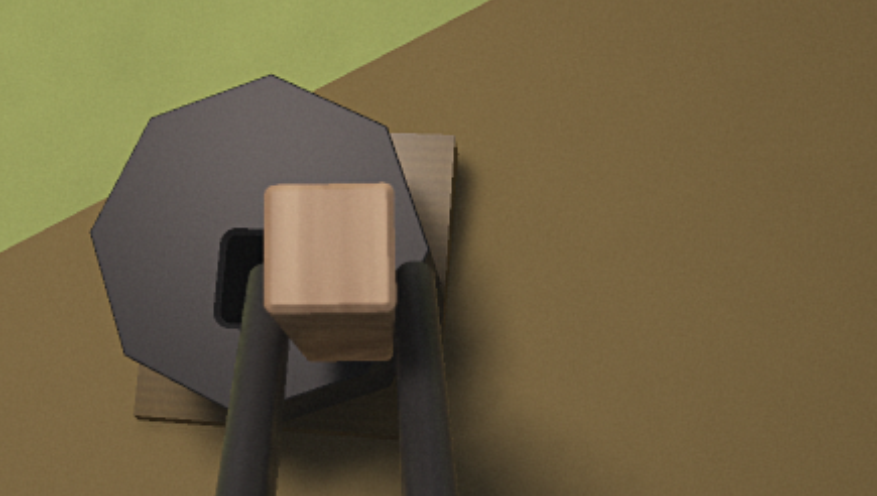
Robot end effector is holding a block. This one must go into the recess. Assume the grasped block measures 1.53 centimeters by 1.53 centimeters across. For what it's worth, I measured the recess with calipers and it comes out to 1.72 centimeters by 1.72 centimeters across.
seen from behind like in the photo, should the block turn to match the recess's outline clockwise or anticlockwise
clockwise

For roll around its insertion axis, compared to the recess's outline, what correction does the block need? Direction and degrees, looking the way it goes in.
Clockwise 5°

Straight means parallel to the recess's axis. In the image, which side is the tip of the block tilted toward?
Left

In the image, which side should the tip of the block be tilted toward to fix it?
Right

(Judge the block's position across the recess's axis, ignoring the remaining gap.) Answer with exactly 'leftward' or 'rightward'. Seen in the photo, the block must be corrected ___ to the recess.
leftward

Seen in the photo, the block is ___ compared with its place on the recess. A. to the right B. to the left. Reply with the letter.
A

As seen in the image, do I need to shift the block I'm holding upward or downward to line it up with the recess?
upward
